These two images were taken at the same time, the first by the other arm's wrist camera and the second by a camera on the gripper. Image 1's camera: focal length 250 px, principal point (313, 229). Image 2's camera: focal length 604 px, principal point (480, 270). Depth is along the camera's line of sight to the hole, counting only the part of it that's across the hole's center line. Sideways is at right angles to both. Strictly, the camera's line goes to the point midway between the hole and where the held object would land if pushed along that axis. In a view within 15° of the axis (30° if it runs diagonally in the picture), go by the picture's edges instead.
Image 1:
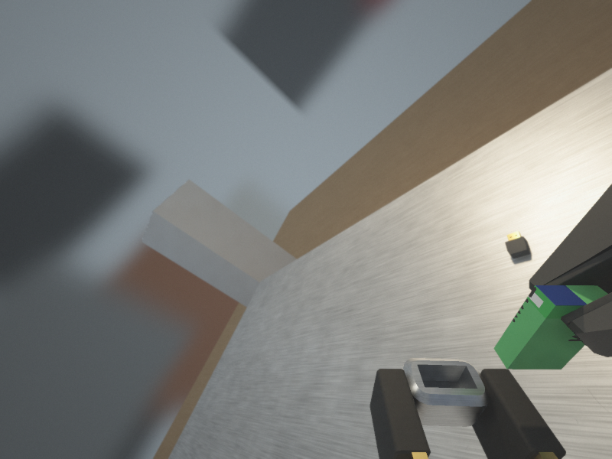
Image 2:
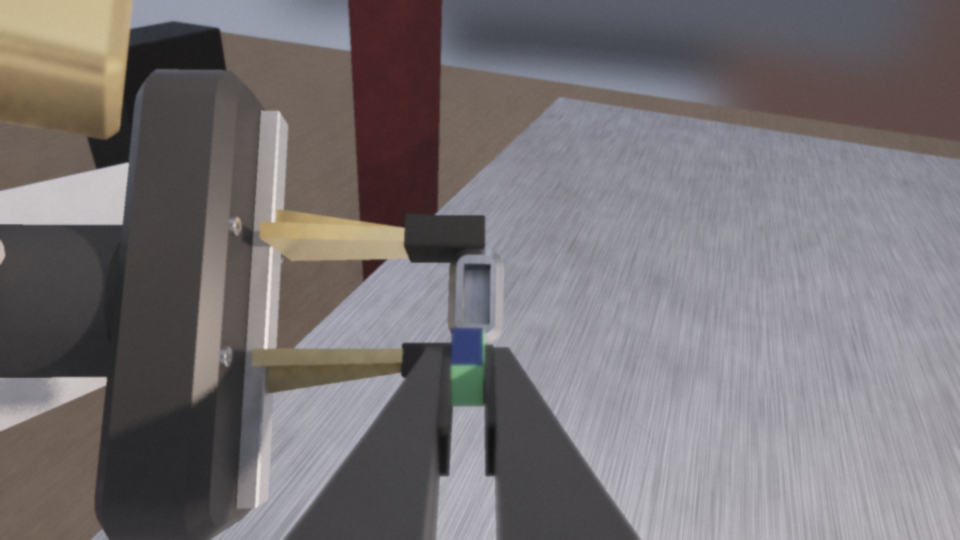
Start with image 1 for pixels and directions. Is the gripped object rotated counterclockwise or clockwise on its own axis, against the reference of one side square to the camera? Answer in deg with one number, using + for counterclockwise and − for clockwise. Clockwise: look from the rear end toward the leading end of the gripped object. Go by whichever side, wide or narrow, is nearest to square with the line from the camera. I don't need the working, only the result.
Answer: -34.1
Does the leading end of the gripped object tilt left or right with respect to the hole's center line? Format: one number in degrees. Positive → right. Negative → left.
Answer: -1.1
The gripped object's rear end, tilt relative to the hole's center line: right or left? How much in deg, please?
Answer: Right, 1.1 degrees
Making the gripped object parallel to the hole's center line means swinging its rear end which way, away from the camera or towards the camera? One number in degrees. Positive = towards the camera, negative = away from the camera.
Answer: -1.0
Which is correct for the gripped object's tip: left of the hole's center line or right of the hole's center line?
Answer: Right
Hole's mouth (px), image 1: (446, 376)
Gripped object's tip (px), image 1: (526, 358)
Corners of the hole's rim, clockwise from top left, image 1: (417, 364), (466, 365), (477, 388), (424, 387)
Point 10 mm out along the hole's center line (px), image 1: (454, 358)
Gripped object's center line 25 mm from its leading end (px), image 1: (571, 302)
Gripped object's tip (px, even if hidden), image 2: (472, 369)
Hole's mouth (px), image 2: (476, 293)
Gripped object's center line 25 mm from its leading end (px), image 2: (467, 367)
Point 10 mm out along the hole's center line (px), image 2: (476, 288)
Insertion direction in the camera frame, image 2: [0.00, 0.18, 0.98]
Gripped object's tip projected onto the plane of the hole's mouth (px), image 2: (473, 370)
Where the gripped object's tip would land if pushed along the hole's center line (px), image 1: (510, 379)
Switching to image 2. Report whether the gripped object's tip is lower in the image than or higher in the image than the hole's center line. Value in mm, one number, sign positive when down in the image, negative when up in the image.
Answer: 20.7
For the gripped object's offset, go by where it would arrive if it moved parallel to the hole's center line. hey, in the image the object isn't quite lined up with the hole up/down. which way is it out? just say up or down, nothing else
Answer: down
